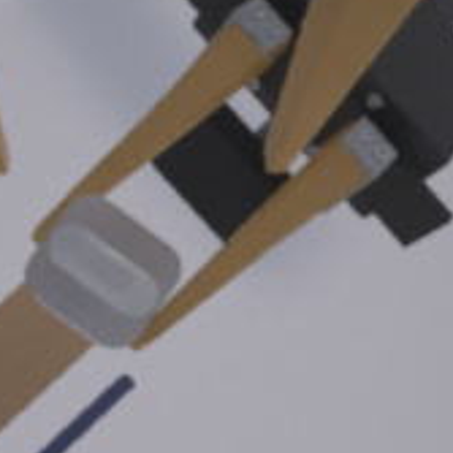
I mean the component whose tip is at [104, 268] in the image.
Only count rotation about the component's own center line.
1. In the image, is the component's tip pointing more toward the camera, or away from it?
Toward
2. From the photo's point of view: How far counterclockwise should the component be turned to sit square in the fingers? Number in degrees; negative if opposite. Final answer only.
-11
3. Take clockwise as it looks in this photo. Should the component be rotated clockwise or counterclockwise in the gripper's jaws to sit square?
Clockwise
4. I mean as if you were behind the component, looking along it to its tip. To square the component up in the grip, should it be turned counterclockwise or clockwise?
Counterclockwise
